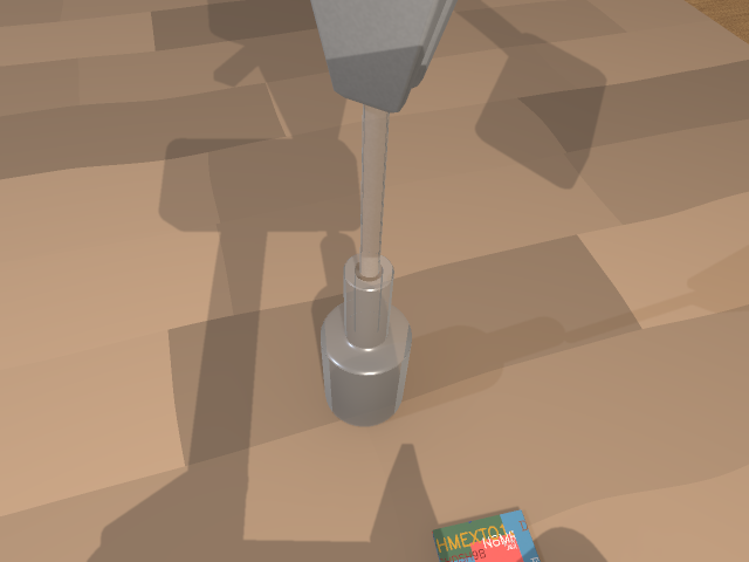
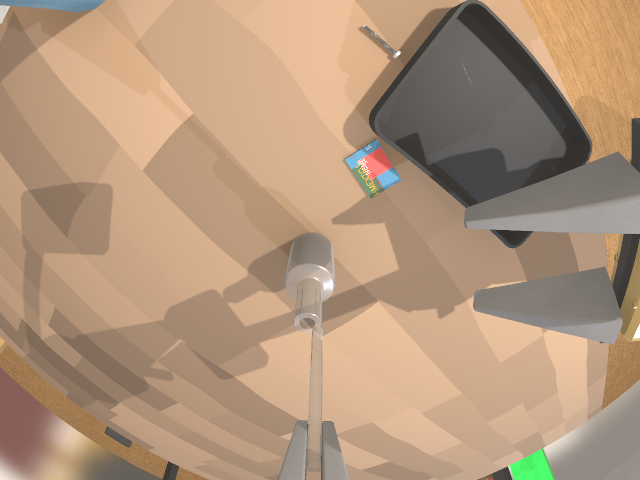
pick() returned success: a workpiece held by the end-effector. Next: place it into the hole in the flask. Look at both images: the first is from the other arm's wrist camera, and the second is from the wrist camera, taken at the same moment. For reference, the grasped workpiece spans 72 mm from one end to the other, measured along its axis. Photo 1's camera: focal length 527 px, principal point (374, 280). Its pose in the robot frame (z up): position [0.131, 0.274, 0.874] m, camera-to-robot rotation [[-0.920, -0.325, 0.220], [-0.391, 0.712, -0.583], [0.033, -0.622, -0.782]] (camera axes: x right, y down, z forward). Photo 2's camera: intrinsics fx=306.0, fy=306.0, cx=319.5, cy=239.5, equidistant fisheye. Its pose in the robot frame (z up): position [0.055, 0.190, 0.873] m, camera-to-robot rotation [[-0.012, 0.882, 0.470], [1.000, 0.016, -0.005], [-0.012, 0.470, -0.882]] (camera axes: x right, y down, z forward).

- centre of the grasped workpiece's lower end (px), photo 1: (369, 270)
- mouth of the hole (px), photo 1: (368, 270)
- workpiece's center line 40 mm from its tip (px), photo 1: (374, 148)
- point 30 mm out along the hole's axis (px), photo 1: (371, 191)
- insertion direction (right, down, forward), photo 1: [-0.03, 0.62, 0.78]
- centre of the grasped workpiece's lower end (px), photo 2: (317, 330)
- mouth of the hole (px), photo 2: (307, 323)
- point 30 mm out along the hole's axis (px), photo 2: (304, 368)
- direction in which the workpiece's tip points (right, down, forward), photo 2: [0.01, -0.47, 0.88]
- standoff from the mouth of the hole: 7 mm
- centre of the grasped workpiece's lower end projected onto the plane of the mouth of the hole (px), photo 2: (317, 320)
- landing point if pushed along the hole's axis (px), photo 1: (368, 286)
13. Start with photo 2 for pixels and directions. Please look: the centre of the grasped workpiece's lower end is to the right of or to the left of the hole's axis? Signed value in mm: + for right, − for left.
+5
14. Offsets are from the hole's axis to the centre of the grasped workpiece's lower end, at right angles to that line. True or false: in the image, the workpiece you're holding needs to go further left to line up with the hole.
True
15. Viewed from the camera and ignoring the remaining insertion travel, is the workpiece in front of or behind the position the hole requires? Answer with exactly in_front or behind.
in_front
